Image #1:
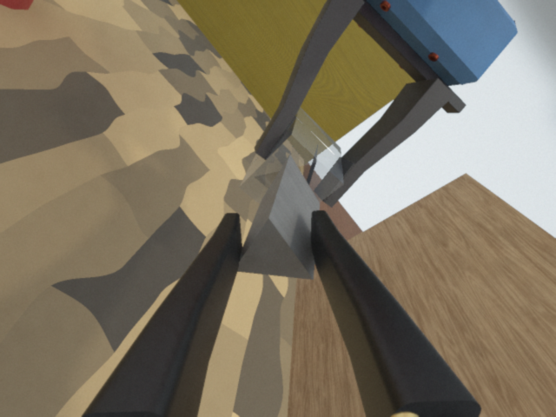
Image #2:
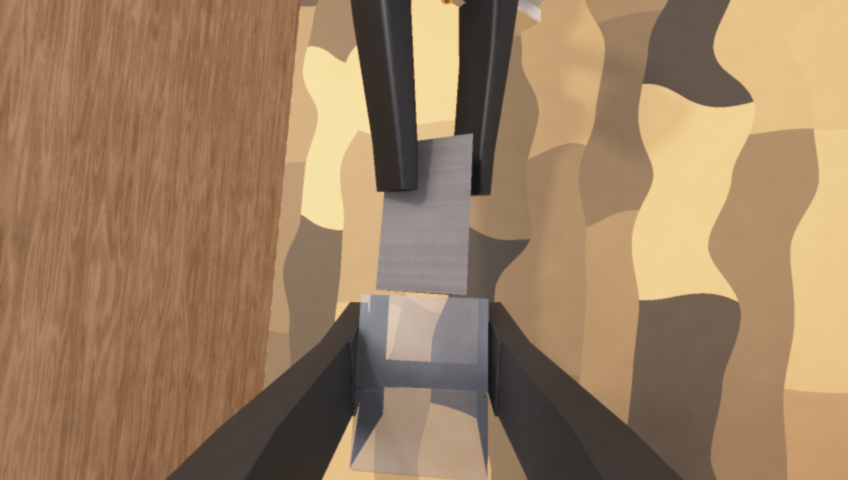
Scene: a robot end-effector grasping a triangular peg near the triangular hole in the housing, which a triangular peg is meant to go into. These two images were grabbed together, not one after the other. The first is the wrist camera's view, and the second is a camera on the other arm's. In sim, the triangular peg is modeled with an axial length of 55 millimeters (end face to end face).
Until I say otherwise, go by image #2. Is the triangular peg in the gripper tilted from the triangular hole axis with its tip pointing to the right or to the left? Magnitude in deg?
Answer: 1 degree left
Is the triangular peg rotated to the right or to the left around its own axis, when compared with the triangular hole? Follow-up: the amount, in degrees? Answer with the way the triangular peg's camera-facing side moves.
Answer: 44 degrees right
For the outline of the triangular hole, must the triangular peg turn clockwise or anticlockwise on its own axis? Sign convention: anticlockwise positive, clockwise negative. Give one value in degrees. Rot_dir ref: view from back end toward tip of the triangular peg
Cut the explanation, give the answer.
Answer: -44
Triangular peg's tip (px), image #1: (290, 186)
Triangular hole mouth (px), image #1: (289, 186)
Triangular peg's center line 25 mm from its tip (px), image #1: (283, 213)
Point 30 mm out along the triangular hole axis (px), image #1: (281, 219)
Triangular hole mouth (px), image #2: (429, 296)
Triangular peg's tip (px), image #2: (428, 293)
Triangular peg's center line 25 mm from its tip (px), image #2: (432, 225)
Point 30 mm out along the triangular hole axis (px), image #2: (431, 215)
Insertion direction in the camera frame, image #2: [-0.04, 0.98, -0.17]
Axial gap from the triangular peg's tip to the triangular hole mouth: 1.2 mm
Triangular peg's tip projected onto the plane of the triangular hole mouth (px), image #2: (428, 296)
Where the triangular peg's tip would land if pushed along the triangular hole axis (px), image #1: (290, 185)
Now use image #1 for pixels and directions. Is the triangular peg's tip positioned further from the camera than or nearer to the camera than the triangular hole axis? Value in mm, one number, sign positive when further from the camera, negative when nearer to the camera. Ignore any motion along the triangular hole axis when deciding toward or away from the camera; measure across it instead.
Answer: -0.3
